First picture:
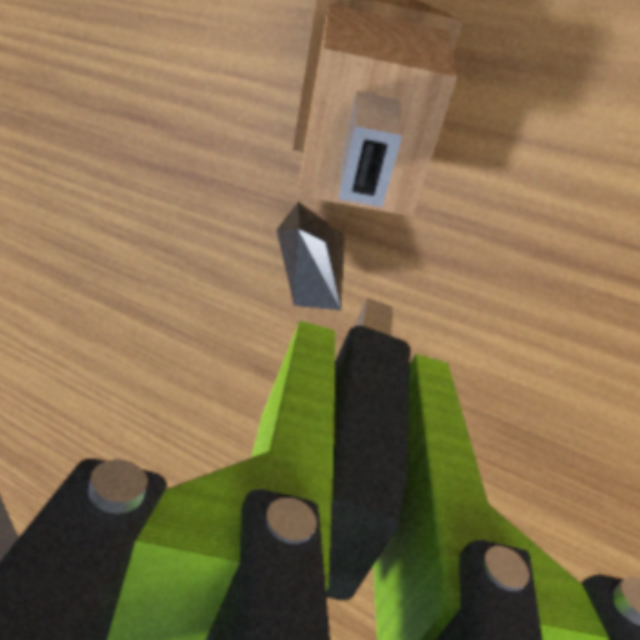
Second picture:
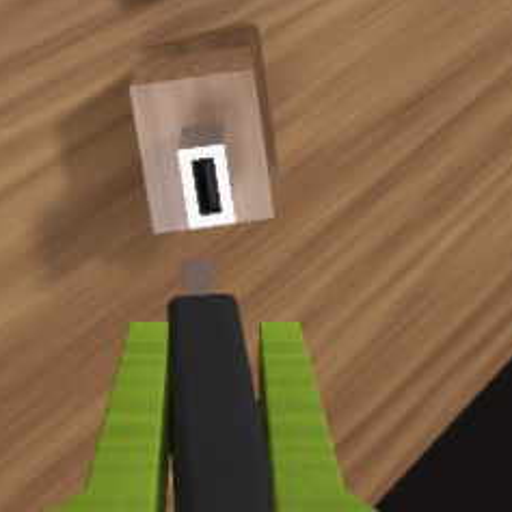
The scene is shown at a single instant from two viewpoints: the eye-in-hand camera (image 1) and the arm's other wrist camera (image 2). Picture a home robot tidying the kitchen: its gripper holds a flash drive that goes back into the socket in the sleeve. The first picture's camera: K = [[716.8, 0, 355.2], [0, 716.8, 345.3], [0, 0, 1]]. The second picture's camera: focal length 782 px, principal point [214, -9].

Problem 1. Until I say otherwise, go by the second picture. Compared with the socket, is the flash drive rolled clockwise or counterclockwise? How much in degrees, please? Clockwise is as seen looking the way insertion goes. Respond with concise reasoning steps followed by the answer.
Across its tip, its midline runs from [179, 293] to [210, 291]
Matched to the socket, that would run from [180, 295] to [210, 289]
So it's rolled about 8° clockwise
Answer: 8° clockwise
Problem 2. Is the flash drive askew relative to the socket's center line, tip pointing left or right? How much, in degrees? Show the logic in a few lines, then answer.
Tip at [195, 292]
30 mm back along its center line: [215, 463]
If it were straight, that would be at [183, 435]
The difference has a component of 34.4 px right
At about 9.01 px/mm, that's 34.4 / 9.01 = 3.8 mm
Its tail end leans asin(3.8 / 30) = 7° that way, so its tip points left
Answer: 7° left
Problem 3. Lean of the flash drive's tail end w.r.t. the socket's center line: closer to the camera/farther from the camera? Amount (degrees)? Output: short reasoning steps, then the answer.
If it were straight, the flash drive would be seen about 30° from end-on
It's seen about 37° from end-on
Its tail end leans 37 - 30 = 7° farther from the camera, so its tip points closer to the camera
Answer: 7° farther
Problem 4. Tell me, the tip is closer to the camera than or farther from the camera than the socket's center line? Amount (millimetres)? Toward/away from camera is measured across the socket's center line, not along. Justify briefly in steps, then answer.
The second picture: tip at [195, 292], socket at [206, 186]
The first picture: tip at [366, 330], socket at [369, 168]
Let g be the gap along the axis, d the offset away from the second picture's camera, and s the offset to the right in the second picture
s ≈ -0.6 mm
In the second picture it looks 15.3 mm out along the axis: 0.38 g + 0.92 d = 15.3
In the first picture it looks 25.0 mm out along the axis: 0.51 g - 0.78 d - 0.36 s = 25.0
Solving: g = 45.4 mm, d = -2.1 mm
Answer: 2.1 mm closer
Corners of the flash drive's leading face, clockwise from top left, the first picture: [367, 296], [394, 306], [366, 362], [340, 353]
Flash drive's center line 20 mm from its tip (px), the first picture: [356, 413]
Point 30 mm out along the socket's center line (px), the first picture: [369, 260]
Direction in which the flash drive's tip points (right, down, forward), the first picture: [0.08, -0.58, 0.81]
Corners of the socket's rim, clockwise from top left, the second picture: [189, 159], [214, 156], [223, 213], [199, 216]
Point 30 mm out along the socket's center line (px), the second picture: [201, 256]
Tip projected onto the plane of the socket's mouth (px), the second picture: [204, 176]
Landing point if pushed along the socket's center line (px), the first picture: [367, 177]
